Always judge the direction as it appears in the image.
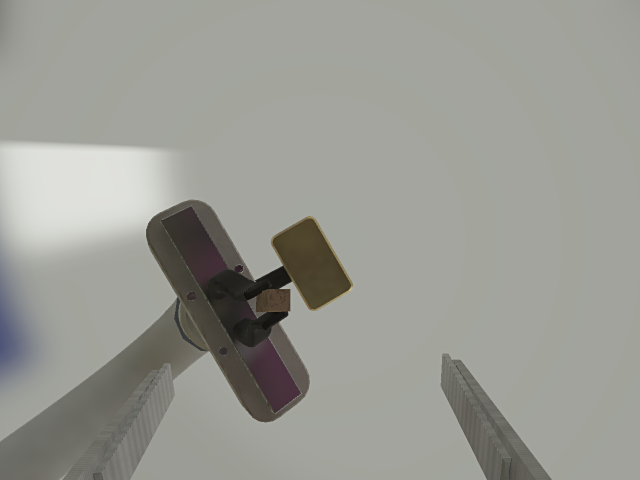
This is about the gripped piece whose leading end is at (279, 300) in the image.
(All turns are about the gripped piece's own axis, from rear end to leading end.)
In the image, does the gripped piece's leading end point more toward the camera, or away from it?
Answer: Toward
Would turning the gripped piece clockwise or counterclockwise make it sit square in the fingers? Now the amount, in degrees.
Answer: Counterclockwise, 32 deg
